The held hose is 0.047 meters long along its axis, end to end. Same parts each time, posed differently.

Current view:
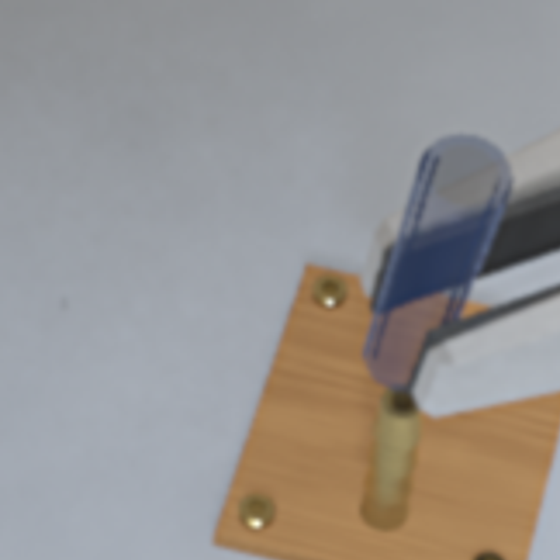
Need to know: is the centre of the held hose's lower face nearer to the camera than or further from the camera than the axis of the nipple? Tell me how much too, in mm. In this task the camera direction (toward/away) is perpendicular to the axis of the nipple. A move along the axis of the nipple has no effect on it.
1 mm further
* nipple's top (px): [402, 400]

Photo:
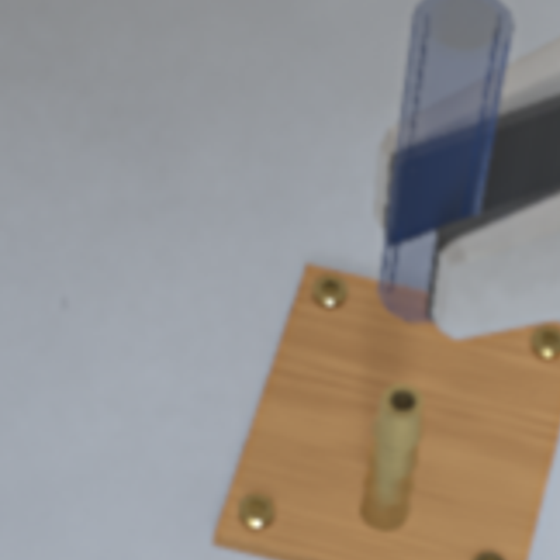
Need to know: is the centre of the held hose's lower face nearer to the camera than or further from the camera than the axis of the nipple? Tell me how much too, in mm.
0 mm
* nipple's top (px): [402, 400]

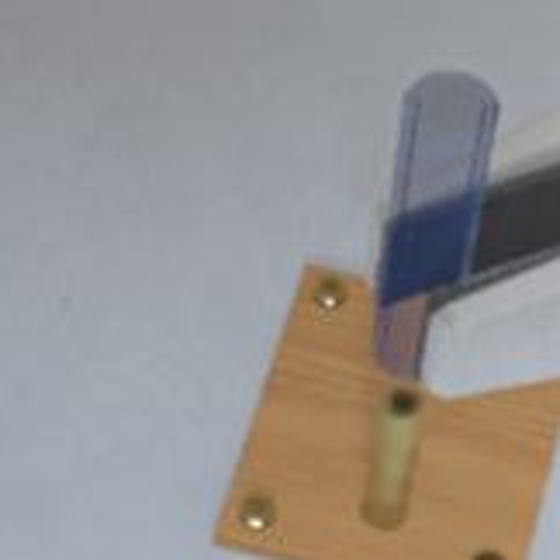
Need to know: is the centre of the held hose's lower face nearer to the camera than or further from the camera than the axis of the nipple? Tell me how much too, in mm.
0 mm
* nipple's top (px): [402, 400]

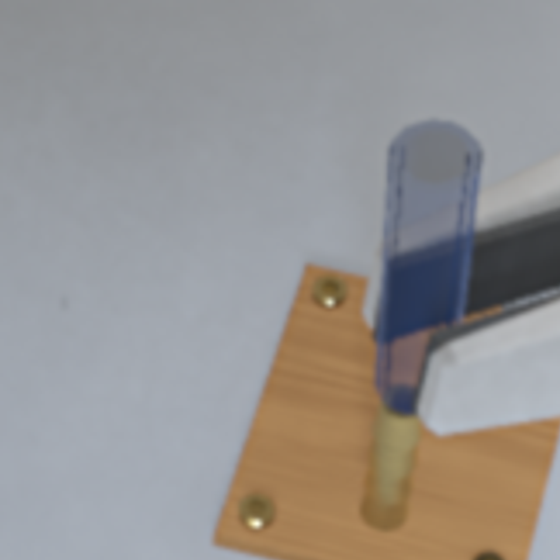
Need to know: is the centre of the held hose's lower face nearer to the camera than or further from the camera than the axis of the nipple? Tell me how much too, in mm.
1 mm nearer
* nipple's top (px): [402, 400]

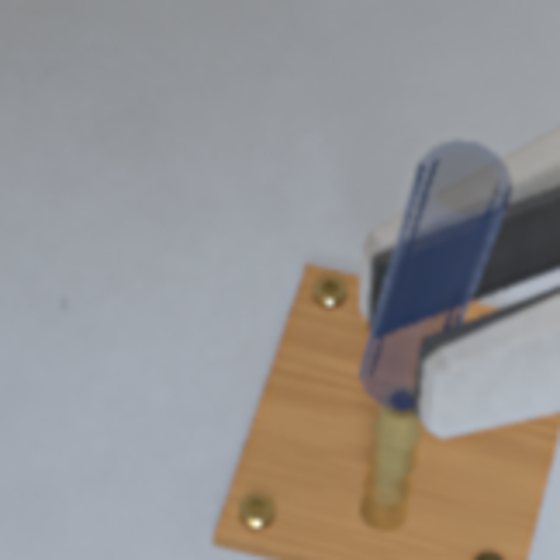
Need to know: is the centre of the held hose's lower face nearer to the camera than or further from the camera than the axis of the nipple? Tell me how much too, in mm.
3 mm nearer
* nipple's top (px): [402, 400]

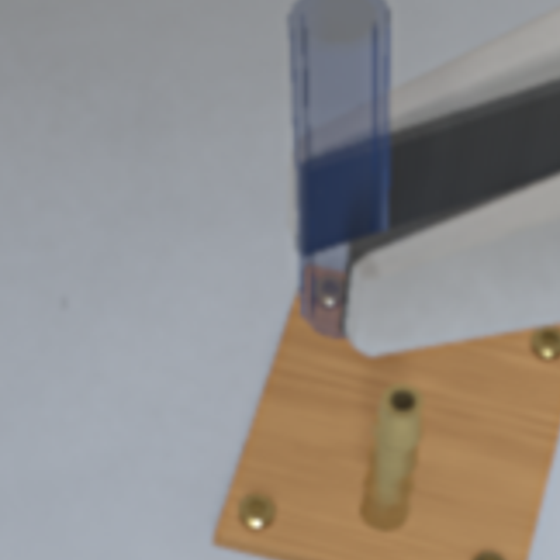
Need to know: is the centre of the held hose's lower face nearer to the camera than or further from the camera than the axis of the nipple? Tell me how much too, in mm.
6 mm nearer
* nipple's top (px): [402, 400]

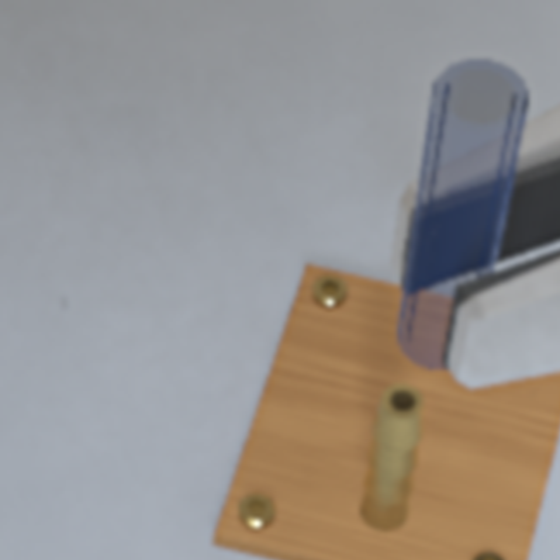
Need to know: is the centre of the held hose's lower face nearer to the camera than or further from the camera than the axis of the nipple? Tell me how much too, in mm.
0 mm
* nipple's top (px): [402, 400]

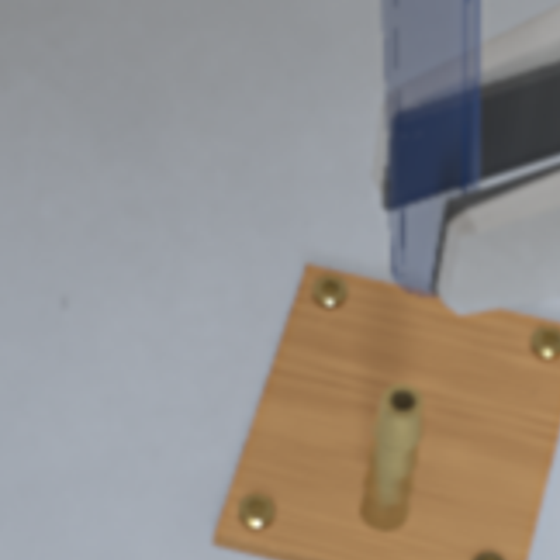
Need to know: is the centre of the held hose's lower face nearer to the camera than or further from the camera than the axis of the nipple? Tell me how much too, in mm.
1 mm further
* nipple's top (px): [402, 400]
